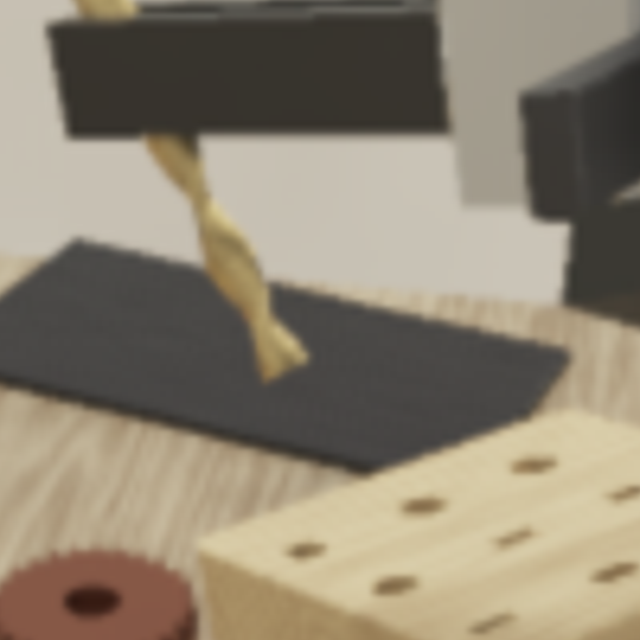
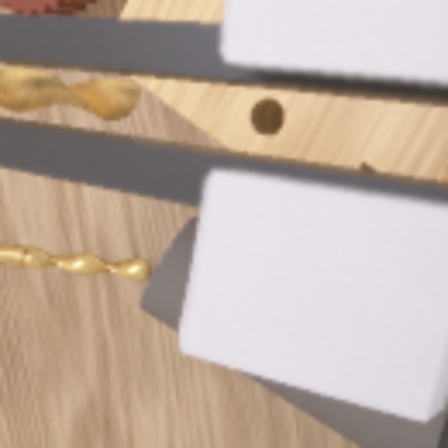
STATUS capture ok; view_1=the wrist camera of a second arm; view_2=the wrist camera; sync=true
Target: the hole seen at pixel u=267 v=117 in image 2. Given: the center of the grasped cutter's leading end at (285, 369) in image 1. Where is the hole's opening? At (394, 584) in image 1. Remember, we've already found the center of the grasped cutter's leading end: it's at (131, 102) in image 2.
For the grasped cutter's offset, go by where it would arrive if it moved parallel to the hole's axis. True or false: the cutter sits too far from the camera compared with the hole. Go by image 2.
True

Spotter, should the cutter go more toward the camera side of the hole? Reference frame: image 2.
Yes

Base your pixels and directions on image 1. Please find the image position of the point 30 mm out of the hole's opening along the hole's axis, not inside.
(366, 366)

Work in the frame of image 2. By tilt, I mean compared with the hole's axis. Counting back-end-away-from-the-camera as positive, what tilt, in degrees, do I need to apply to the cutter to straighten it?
-21 degrees

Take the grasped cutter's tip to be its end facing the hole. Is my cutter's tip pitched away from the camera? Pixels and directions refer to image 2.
No.

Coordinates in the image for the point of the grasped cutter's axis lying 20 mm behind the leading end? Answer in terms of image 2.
(21, 90)

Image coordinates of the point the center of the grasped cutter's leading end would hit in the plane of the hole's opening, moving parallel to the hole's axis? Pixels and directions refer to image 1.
(316, 579)

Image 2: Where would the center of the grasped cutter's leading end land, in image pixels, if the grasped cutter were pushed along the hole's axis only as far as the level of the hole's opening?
(208, 112)

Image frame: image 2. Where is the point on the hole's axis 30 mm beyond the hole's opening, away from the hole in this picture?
(197, 107)

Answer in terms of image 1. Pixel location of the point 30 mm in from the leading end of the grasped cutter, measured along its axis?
(176, 149)
